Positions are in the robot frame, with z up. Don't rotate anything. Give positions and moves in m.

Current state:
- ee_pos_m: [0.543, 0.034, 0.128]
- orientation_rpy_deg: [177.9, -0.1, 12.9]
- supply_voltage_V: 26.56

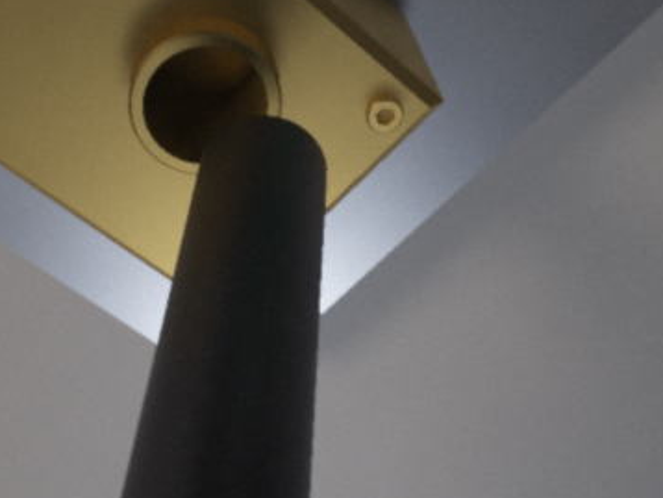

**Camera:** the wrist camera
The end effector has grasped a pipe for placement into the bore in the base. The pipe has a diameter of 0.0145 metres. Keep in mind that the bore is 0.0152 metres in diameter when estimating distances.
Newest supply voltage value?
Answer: 26.56 V
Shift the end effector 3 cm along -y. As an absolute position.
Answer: [0.543, 0.004, 0.128]
